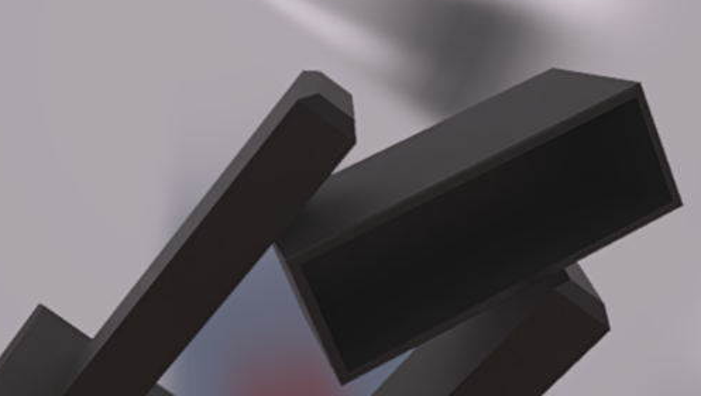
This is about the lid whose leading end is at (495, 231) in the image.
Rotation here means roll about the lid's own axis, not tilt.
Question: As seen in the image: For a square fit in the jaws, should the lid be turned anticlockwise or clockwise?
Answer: anticlockwise

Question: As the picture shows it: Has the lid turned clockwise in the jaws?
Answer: yes

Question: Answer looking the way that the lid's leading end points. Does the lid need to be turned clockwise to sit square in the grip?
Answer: yes
